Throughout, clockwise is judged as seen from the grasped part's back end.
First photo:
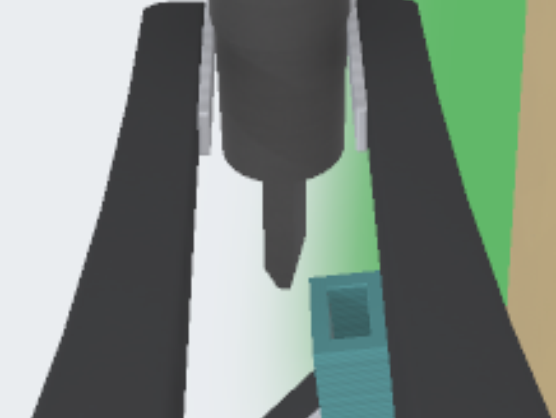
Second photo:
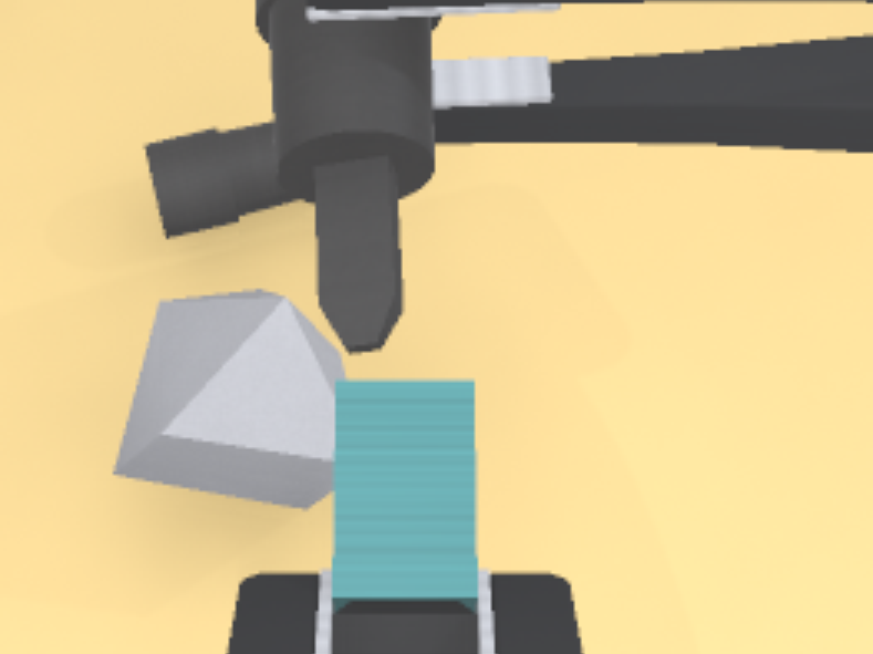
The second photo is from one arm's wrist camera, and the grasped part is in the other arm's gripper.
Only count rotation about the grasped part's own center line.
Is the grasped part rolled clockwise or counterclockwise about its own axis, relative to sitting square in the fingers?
clockwise

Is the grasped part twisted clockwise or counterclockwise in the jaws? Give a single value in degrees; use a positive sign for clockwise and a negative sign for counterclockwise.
12
